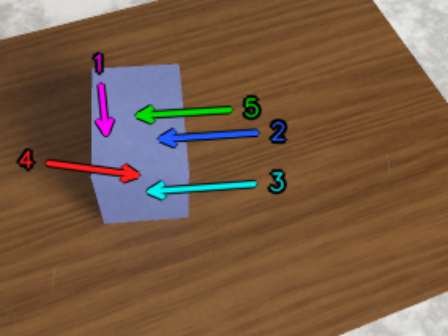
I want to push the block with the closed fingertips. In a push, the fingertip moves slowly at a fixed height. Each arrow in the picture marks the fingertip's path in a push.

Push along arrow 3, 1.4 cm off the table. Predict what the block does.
It slides, and turns clockwise by about 40° (seen from above).
